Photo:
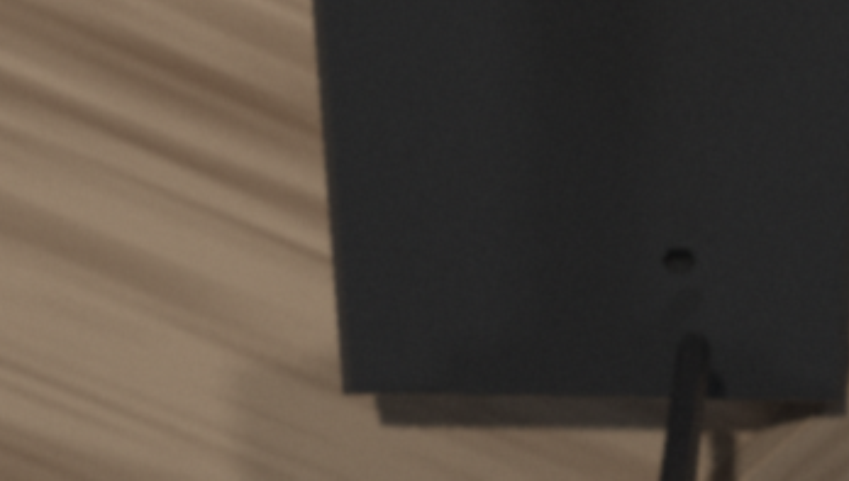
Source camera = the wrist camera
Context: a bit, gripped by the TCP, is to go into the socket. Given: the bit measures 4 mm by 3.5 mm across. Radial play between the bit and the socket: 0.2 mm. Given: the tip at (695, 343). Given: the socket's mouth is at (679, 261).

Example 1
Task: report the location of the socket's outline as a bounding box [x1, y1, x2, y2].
[662, 247, 696, 274]
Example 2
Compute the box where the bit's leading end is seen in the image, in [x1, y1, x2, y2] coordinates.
[679, 331, 710, 355]
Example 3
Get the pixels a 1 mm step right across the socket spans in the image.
7.9
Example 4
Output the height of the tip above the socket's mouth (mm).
12.0 mm
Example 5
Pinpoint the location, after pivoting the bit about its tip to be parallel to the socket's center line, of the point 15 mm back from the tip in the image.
(697, 429)
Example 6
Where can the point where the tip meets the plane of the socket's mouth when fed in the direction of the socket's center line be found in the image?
(693, 284)
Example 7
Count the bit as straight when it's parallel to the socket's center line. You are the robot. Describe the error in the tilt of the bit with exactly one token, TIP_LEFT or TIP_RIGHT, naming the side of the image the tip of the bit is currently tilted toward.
TIP_RIGHT
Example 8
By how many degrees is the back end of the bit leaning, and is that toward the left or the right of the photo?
6°, toward the left.
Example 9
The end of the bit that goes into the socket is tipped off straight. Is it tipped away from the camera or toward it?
toward
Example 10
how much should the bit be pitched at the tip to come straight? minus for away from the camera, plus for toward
-4°
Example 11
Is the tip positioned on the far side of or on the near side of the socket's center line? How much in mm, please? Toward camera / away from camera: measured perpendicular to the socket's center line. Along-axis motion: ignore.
Far side, 3.5 mm
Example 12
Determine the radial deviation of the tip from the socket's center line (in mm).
3.9 mm
